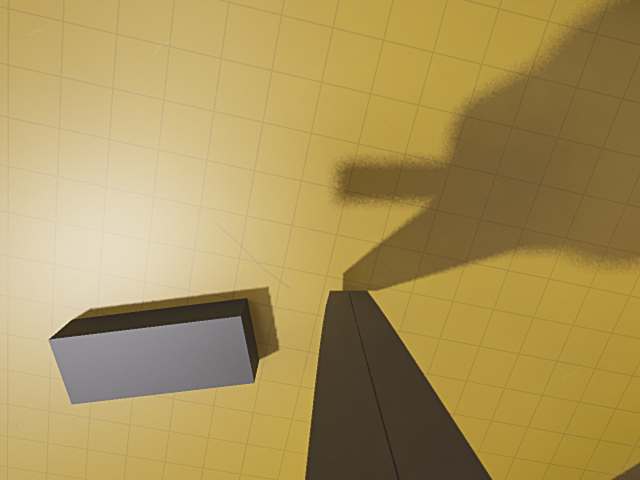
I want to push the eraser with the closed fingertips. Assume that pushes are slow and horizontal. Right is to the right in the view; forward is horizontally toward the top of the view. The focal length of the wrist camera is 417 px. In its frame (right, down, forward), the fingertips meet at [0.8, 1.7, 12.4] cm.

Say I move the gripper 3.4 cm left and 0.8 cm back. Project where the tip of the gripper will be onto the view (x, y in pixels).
[233, 320]

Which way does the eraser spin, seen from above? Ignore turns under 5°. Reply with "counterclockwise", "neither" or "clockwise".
neither

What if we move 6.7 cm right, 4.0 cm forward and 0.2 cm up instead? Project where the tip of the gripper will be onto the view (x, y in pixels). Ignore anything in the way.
[600, 164]
